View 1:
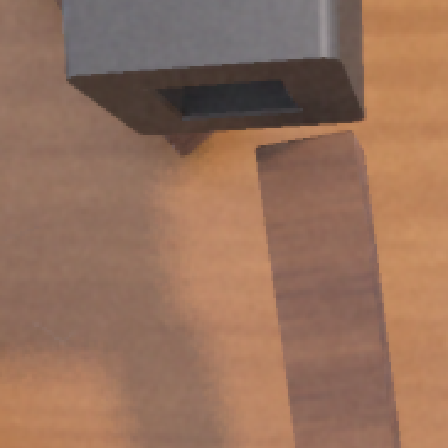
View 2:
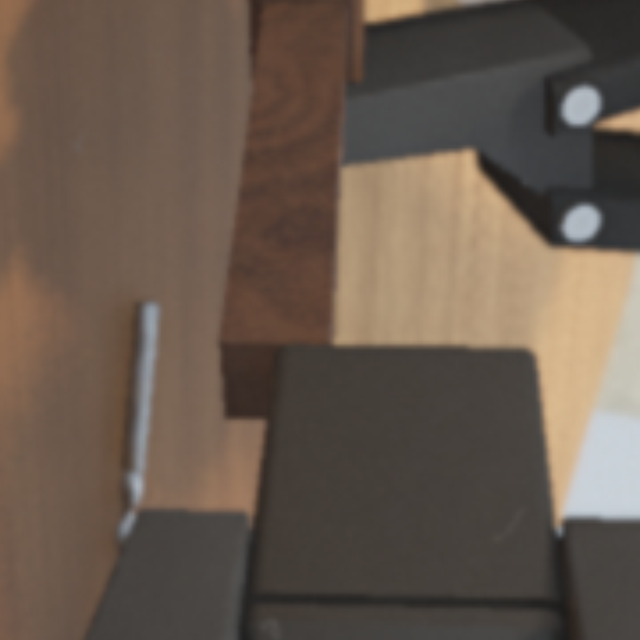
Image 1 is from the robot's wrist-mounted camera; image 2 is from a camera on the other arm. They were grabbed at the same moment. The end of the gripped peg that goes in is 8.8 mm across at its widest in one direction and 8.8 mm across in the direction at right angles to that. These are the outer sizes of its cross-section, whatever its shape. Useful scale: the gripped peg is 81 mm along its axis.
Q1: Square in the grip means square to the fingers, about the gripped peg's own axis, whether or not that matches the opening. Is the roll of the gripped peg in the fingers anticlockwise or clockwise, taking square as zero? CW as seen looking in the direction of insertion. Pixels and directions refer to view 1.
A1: Anticlockwise

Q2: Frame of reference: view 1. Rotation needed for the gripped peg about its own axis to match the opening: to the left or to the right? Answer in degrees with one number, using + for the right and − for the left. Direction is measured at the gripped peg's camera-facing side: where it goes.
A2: 1

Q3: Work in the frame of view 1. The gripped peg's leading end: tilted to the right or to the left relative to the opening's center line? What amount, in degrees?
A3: Left, 6 degrees

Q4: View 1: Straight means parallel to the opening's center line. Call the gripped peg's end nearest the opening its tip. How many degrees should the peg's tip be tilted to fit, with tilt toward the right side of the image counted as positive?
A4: 6°

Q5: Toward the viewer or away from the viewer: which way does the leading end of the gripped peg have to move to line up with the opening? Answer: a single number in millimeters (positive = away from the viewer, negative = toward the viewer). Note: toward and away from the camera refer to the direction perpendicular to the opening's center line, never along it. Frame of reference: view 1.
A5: -10

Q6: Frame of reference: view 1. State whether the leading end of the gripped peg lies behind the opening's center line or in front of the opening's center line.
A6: Behind
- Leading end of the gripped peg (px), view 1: x=311, y=147
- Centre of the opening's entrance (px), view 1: x=228, y=101
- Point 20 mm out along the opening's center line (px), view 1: x=239, y=345
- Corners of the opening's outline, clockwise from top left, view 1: x=151, y=90, x=277, y=81, x=297, y=111, x=184, y=119
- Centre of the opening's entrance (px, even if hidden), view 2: x=404, y=450
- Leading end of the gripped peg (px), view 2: x=275, y=382
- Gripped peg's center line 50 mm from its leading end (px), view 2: x=303, y=67
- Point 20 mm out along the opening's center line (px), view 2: x=405, y=314
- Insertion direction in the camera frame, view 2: [-0.05, 0.53, -0.84]
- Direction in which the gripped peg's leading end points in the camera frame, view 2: [-0.04, 0.61, -0.79]
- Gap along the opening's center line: 2 mm
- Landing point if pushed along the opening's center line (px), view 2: x=273, y=396
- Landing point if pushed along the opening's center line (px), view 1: x=310, y=125

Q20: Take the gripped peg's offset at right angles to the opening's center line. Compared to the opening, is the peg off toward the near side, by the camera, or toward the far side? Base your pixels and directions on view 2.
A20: Toward the near side, 5 mm.

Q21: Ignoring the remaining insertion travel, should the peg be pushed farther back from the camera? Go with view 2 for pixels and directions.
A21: Yes.
